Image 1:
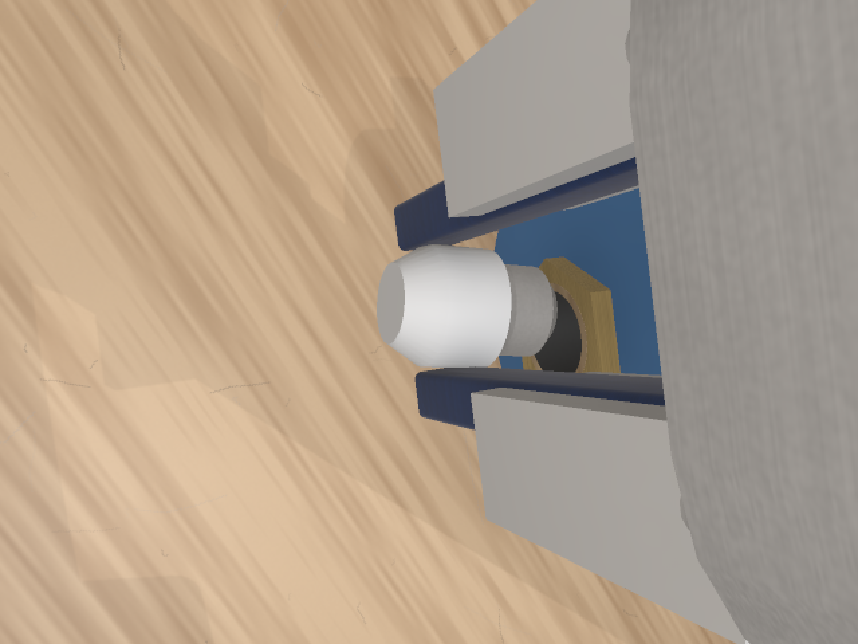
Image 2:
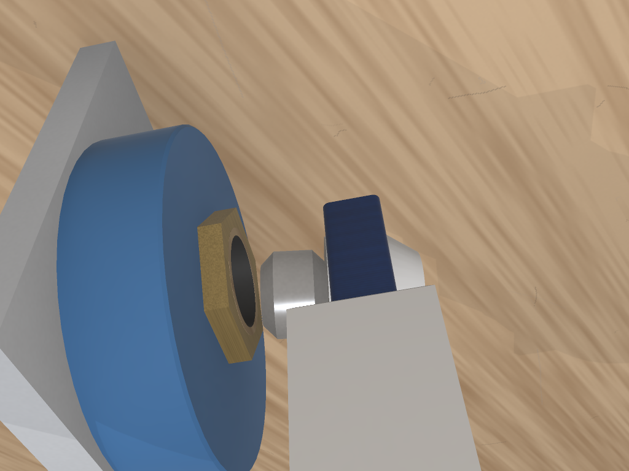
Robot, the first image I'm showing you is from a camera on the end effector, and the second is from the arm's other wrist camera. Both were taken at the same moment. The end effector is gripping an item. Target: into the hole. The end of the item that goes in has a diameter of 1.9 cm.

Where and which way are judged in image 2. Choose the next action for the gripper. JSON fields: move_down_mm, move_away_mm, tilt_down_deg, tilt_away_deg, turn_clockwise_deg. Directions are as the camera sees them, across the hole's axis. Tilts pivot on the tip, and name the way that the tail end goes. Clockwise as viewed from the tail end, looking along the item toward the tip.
{"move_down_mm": -3.8, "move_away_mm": -4.1, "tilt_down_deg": -7, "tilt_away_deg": -7, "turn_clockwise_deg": 0}
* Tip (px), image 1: (539, 312)
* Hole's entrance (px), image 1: (554, 336)
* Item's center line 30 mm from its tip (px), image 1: (409, 304)
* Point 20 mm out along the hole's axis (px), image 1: (471, 348)
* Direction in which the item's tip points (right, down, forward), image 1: [0.92, 0.05, 0.39]
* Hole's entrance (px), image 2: (243, 281)
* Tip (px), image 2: (262, 295)
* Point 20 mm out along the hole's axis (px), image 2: (336, 265)
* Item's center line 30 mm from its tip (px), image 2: (400, 288)
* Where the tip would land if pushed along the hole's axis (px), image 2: (250, 297)
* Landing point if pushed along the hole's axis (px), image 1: (550, 310)
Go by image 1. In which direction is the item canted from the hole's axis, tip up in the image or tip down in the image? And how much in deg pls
Down, 10°
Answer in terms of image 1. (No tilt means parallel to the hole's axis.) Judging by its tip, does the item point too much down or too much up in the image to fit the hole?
down
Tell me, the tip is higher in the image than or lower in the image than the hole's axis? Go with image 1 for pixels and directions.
Higher
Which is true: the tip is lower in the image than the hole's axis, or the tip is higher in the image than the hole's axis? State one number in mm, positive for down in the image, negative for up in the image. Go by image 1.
-6
